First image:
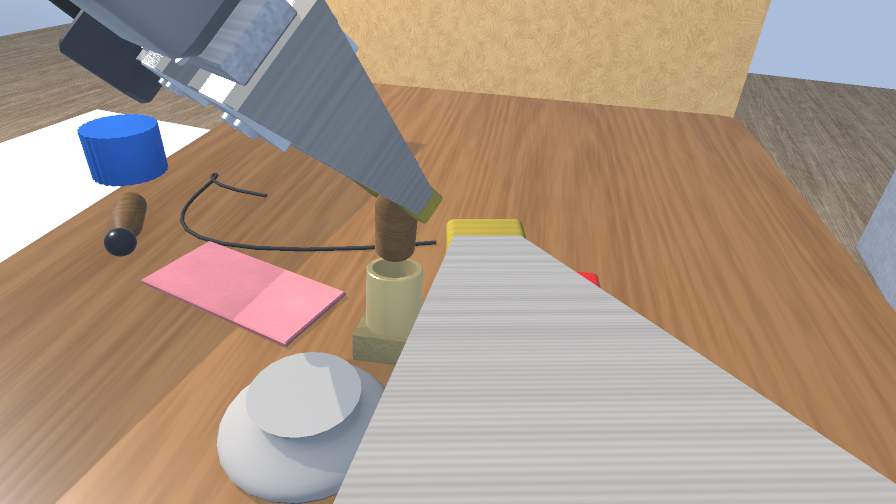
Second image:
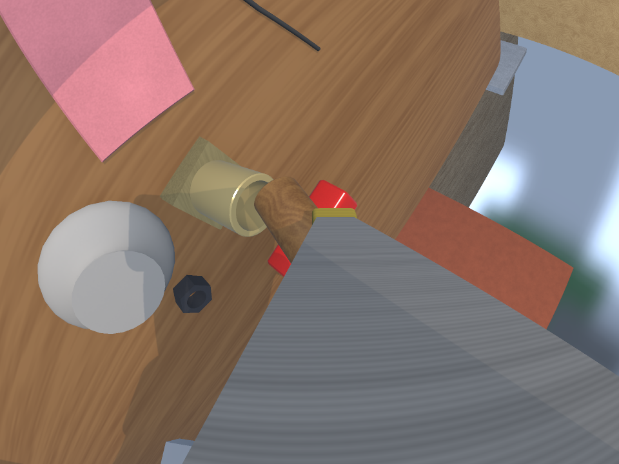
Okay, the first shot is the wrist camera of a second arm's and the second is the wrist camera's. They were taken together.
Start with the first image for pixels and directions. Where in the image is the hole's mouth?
x=394, y=267
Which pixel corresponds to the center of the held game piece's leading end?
x=395, y=246
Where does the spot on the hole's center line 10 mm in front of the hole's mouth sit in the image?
x=395, y=243
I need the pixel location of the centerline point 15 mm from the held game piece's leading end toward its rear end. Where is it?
x=396, y=221
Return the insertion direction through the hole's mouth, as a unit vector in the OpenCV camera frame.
[-0.06, 0.92, 0.39]
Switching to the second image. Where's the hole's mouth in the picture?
x=256, y=206
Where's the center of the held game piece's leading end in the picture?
x=275, y=194
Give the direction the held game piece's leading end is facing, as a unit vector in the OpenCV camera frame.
[-0.53, -0.73, 0.43]
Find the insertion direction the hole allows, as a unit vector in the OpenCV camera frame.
[-0.77, -0.34, 0.54]
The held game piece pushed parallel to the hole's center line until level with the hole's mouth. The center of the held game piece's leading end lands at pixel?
x=262, y=189
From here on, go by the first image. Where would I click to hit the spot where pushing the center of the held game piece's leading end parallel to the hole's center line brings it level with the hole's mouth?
x=394, y=261
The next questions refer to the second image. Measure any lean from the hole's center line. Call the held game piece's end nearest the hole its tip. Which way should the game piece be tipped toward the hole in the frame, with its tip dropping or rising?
dropping
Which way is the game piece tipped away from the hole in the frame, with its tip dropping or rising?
rising
